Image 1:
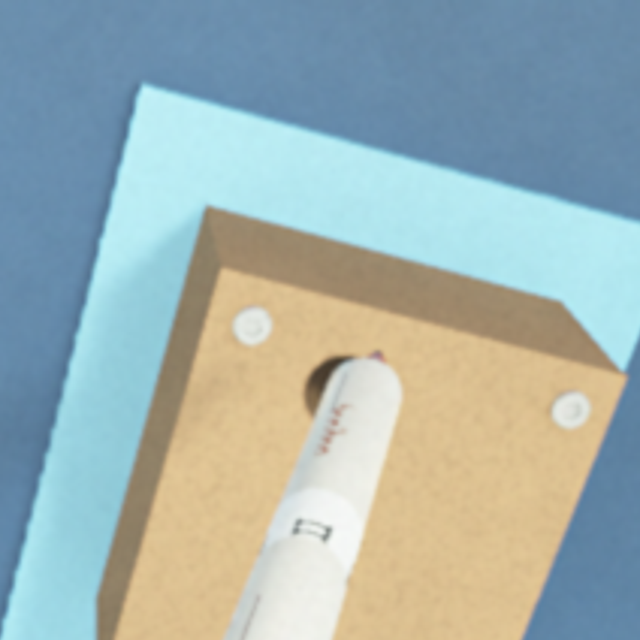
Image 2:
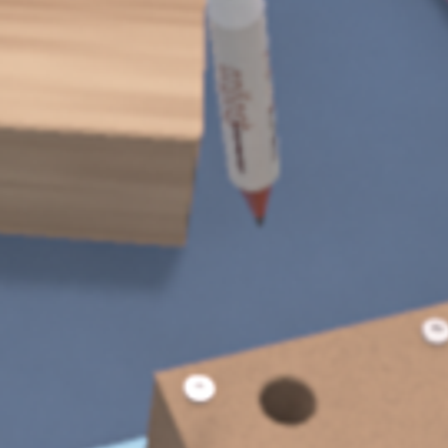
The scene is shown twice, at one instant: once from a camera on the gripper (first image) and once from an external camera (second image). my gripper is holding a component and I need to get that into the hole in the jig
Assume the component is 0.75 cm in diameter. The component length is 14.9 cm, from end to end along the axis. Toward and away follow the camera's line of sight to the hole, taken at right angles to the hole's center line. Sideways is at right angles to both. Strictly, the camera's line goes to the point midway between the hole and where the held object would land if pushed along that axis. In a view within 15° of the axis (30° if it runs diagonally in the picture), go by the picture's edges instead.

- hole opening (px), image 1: (341, 393)
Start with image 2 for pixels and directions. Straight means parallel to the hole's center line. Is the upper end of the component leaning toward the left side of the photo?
Yes
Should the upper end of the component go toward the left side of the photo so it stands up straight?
No
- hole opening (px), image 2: (288, 400)
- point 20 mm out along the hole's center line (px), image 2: (304, 324)
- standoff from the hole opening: 30.4 mm
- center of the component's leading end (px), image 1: (378, 353)
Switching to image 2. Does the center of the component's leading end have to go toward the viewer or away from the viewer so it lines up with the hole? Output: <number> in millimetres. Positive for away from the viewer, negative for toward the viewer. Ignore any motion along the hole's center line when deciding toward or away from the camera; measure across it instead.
-9.2
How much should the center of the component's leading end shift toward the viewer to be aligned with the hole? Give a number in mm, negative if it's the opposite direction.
9.2
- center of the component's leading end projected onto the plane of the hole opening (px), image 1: (346, 285)
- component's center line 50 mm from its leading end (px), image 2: (237, 27)
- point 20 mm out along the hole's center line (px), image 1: (361, 444)
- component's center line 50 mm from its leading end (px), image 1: (322, 512)
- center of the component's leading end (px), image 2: (260, 224)
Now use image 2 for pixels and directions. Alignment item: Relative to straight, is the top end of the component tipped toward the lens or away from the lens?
The top end is tipped 9° toward the lens.
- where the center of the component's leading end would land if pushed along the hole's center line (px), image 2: (238, 343)
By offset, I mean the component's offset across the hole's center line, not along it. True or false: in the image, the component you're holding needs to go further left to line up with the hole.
False
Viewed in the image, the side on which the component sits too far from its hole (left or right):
Left
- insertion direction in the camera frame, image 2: [-0.01, 0.61, 0.79]
